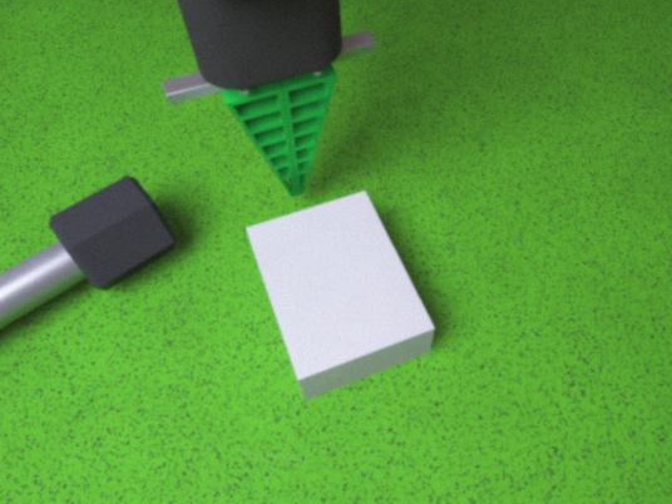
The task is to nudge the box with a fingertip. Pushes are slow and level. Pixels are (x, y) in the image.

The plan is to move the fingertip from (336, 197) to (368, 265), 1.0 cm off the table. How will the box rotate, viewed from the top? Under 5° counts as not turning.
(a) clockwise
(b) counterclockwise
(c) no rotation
a
